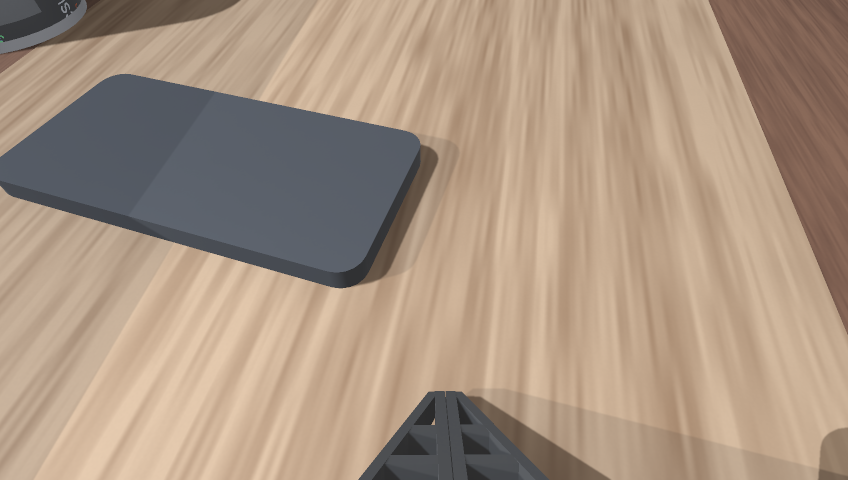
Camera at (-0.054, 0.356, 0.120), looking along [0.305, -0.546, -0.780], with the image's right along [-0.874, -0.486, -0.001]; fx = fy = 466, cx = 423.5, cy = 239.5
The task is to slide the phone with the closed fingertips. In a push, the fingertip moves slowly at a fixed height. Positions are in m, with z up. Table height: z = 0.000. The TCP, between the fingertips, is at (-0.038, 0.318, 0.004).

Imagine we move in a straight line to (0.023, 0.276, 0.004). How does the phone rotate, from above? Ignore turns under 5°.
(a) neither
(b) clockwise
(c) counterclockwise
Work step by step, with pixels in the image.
The push goes from (444, 401) to (342, 206).
In the image, it goes mostly up.
The center of mass is at (214, 162).
The push's line passes right of the center of mass.
Pushing up, right of the center of mass, turns it counterclockwise.
Answer: c
